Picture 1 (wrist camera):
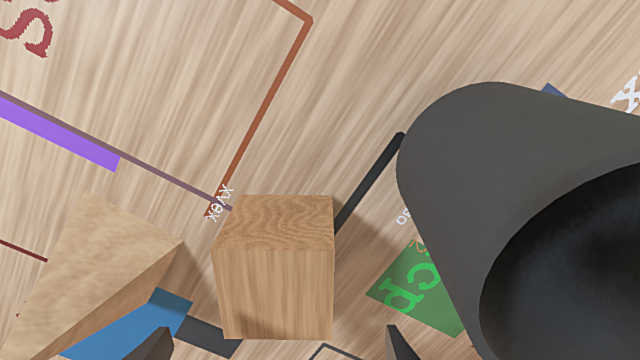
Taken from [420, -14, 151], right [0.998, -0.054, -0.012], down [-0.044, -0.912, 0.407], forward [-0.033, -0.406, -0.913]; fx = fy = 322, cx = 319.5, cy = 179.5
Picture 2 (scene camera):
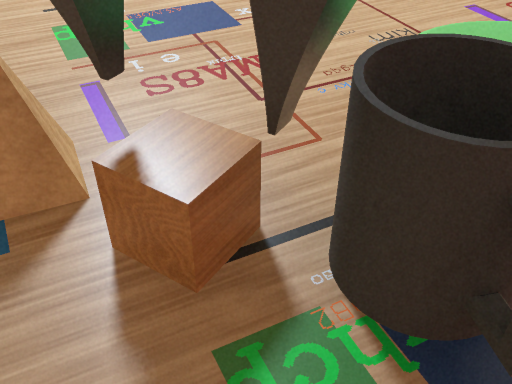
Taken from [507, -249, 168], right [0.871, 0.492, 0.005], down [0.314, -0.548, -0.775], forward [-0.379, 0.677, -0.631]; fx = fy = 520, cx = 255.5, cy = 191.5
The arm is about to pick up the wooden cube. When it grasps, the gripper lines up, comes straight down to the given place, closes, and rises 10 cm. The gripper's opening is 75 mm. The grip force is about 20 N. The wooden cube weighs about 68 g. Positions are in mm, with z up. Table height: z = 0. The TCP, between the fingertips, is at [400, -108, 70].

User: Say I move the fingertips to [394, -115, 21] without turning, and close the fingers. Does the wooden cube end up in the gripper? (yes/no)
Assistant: yes

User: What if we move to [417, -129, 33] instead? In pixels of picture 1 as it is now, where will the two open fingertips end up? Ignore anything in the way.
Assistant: [252, 299] and [408, 298]

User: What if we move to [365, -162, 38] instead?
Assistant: [157, 359] and [303, 358]

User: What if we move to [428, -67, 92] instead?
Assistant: [209, 284] and [533, 280]

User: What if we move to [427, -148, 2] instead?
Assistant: [283, 283] and [410, 282]
